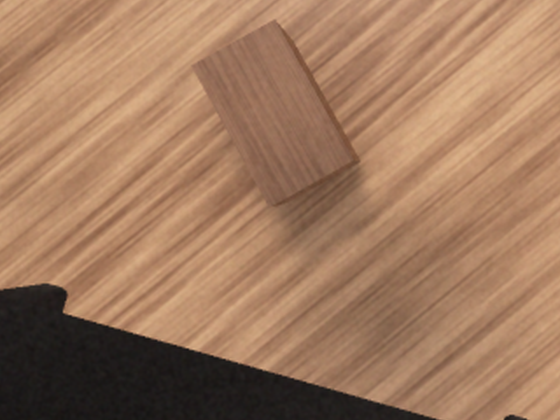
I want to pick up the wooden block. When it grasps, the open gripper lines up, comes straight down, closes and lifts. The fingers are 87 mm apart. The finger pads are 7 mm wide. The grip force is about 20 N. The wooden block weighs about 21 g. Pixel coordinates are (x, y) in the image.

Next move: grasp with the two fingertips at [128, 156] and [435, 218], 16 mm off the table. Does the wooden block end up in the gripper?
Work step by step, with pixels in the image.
Way in: clear.
The fingers overlap it by 18 mm from their tips.
They meet a corner or a slope.
That's too steep for friction to hold.
Answer: No.
